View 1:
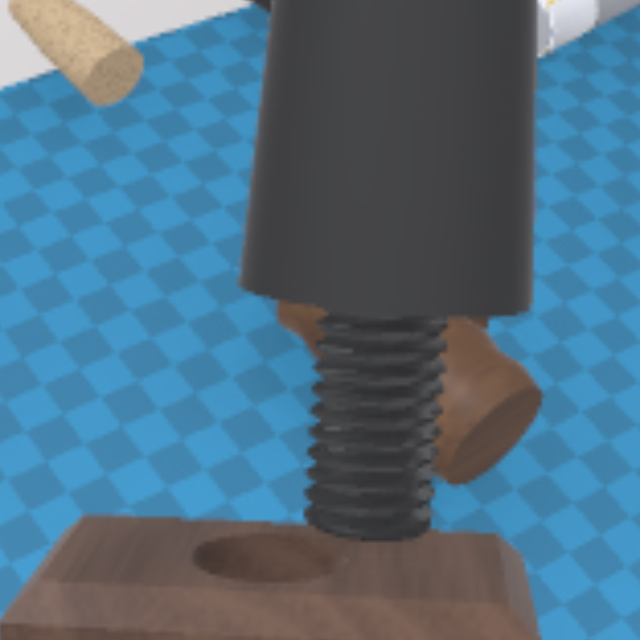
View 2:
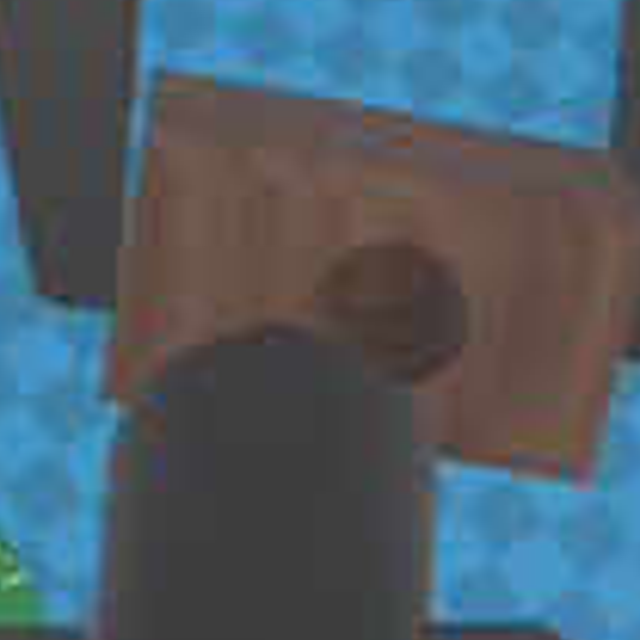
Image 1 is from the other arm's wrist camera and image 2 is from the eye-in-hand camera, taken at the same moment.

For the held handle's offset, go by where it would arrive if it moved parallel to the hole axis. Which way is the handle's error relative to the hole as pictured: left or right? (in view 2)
Left
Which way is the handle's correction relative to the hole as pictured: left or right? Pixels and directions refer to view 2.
Right
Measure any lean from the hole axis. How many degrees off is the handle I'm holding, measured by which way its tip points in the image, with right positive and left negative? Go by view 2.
2°
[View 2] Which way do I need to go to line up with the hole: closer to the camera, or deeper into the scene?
Closer to the camera.
